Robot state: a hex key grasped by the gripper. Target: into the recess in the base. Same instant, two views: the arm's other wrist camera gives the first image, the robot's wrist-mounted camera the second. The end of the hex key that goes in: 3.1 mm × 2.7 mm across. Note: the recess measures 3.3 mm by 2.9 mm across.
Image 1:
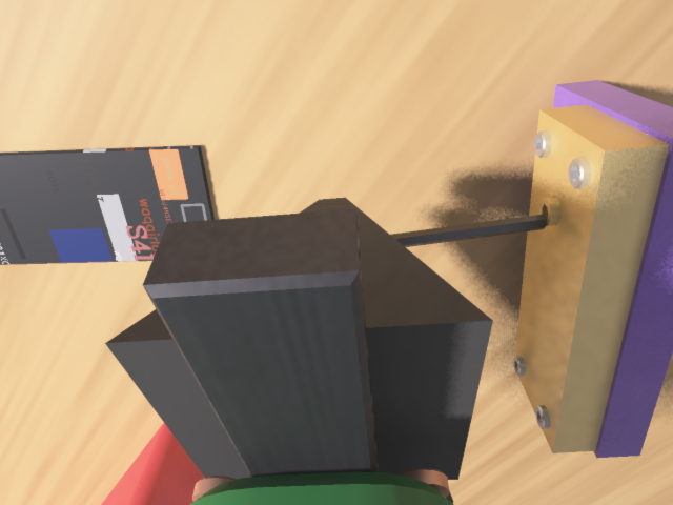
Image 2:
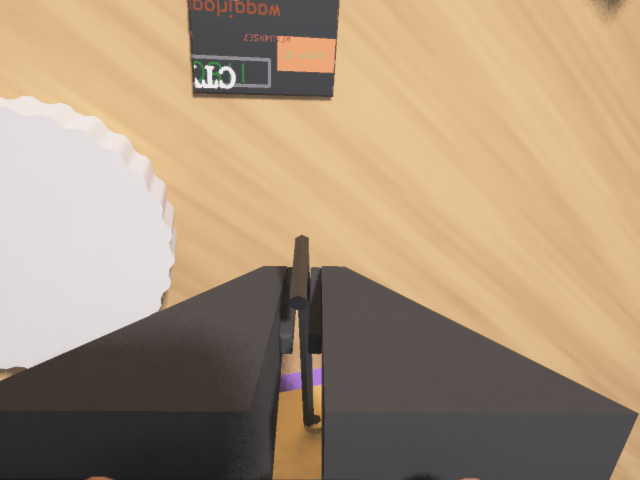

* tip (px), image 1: [543, 221]
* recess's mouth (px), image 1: [544, 211]
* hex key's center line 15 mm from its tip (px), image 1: [468, 231]
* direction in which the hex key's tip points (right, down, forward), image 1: [0.99, -0.13, -0.03]
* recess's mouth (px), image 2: [315, 419]
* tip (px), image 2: [308, 422]
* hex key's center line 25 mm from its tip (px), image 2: [305, 348]
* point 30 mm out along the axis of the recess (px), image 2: [312, 324]
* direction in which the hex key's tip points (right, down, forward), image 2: [0.01, 0.87, 0.50]
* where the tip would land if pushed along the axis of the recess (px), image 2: [308, 422]
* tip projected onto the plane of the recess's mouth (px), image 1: [545, 221]
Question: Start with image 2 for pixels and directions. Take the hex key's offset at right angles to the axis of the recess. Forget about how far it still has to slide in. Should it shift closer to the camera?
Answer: No
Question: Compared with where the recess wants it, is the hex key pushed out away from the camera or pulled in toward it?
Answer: Pulled in
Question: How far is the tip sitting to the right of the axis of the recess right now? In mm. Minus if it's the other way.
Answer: -1.6
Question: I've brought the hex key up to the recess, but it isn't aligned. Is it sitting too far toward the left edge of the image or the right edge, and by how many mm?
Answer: The left edge, 1.6 mm
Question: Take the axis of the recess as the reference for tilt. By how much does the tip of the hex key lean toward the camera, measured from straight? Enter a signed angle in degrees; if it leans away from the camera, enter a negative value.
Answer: -3°
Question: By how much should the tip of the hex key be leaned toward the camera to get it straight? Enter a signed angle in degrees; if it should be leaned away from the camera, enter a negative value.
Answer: 3°
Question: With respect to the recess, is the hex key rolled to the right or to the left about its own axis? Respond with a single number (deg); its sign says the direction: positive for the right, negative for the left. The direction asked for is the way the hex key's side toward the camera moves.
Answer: -14
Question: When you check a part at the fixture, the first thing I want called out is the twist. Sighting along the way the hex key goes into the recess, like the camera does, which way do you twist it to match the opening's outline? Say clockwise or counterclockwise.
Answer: counterclockwise
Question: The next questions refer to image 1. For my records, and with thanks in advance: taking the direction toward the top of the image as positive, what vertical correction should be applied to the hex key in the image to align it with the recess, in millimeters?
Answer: +1.9 mm
